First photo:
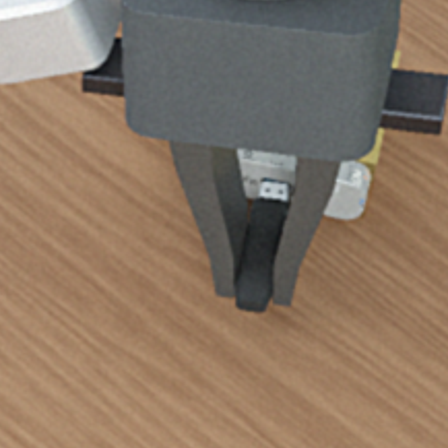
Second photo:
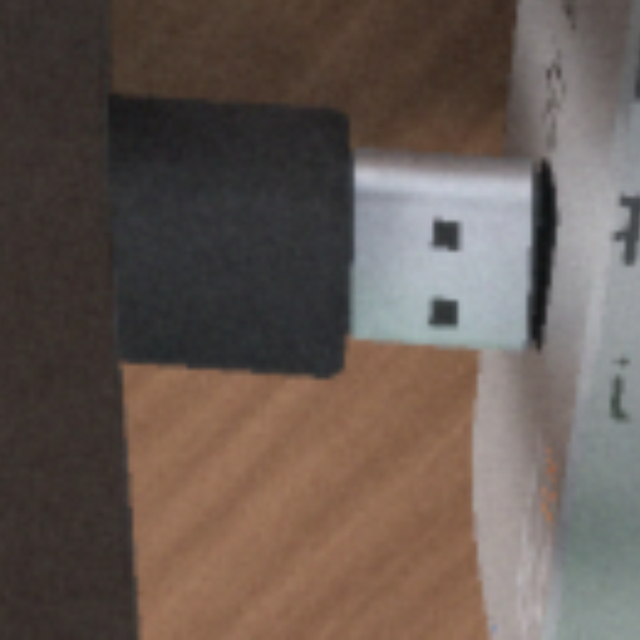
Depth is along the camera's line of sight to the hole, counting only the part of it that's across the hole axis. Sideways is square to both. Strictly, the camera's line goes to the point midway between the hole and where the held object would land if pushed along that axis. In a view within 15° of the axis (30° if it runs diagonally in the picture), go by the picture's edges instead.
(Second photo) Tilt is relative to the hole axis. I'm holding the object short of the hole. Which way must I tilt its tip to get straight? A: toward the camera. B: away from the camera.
B
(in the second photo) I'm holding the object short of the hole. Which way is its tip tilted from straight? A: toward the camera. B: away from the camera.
A
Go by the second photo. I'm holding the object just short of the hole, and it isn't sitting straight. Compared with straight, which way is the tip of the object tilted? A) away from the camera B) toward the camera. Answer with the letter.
B
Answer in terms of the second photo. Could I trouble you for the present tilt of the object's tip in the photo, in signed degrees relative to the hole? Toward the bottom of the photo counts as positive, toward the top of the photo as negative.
+4°
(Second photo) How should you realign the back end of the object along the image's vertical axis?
Tilt it down
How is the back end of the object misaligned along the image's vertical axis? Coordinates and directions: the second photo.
Tilted up
